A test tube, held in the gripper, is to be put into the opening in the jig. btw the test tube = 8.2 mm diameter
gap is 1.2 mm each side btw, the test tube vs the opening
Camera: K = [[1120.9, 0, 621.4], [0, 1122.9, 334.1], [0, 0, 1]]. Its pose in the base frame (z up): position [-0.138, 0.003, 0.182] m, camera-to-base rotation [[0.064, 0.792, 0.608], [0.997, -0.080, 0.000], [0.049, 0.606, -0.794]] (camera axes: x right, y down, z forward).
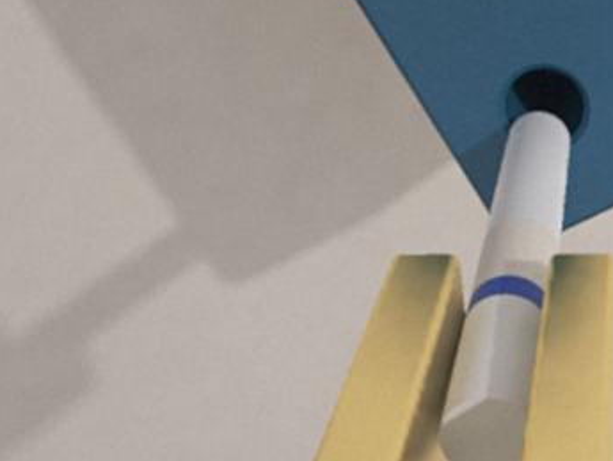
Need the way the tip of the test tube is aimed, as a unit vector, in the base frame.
[0.13, 0.04, -0.99]

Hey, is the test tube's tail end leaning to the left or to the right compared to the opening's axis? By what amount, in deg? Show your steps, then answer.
Tip at (539, 139)
50 mm back along its center line: (508, 324)
If it were straight, that would be at (498, 325)
The difference has a component of 9.1 px to the right
At about 10.53 px/mm, that's 9.1 / 10.53 = 0.9 mm
Its tail end leans asin(0.9 / 50) = 1° that way, so its tip points to the left
So: 1° right

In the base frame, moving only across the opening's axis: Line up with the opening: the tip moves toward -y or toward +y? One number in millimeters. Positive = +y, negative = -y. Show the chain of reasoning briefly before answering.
Move to the right ≈ -0.3 mm, along [0.30, 0.95, 0.09]
Move further from the camera ≈ -4.1 mm, along [0.95, -0.31, 0.10]
y: -0.3 × 0.95 + -4.1 × -0.31 = 1.0 mm
So: 1.0

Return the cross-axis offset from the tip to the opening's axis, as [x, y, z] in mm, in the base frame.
[-4.0, 1.0, -0.4]

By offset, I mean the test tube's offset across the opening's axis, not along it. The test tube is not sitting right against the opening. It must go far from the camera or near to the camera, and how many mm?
Near to the camera, by 4.1 mm.

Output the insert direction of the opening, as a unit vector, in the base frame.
[0.12, 0.05, -0.99]

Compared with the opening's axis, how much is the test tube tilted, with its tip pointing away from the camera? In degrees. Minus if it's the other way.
0

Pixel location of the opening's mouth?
(543, 109)

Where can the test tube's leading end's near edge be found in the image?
(545, 113)

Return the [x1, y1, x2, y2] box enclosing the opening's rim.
[504, 70, 583, 147]

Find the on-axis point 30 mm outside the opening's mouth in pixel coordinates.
(523, 200)

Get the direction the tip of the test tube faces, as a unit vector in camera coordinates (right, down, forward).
[0.00, -0.50, 0.86]

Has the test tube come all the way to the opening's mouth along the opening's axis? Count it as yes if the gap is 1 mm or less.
yes

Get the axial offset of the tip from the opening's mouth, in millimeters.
0.2

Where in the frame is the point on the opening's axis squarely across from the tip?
(543, 109)

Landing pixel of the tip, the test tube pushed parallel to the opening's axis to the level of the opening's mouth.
(539, 138)
